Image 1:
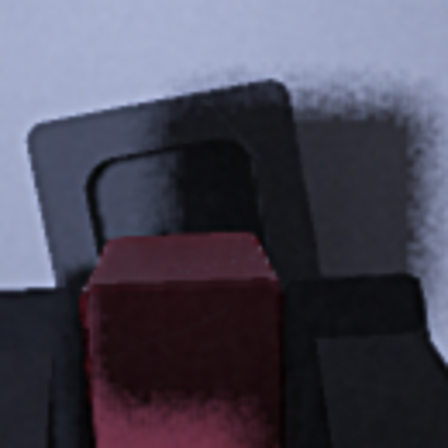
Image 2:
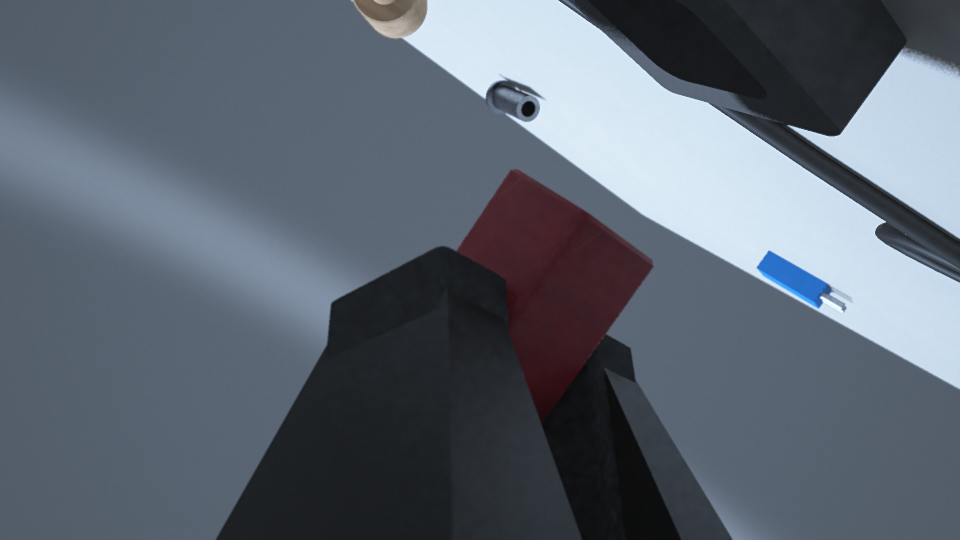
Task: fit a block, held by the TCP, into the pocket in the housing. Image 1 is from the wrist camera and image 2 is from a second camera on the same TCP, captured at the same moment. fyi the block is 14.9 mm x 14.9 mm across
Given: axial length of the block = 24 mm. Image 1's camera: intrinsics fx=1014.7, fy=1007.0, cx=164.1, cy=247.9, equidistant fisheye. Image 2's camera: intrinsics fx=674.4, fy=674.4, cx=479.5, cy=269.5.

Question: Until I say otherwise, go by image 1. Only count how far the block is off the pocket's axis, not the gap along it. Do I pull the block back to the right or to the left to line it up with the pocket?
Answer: left

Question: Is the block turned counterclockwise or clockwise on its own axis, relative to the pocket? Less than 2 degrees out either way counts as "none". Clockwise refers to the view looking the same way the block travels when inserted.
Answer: Clockwise

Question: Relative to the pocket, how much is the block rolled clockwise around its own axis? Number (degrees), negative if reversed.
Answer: 8.4

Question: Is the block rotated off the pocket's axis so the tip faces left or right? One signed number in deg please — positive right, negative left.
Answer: -1.0

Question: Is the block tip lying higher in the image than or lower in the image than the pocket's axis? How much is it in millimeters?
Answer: 4.6 mm lower

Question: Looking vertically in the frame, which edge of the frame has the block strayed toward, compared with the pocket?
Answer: The bottom edge
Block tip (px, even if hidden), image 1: (184, 309)
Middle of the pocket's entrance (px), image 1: (178, 231)
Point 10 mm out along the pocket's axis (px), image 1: (177, 243)
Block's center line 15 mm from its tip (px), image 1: (184, 348)
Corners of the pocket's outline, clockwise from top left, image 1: (79, 164), (247, 132), (277, 297), (112, 327)
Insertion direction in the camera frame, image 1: [0.03, -0.15, 0.99]
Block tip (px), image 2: (584, 214)
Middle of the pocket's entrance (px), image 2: (671, 42)
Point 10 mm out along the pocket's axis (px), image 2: (622, 115)
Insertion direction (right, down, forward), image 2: [0.55, -0.83, -0.13]
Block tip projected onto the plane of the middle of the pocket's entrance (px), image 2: (697, 46)
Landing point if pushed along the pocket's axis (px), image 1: (186, 269)

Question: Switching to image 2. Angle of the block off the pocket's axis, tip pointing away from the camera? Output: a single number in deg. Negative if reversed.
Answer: 1.0
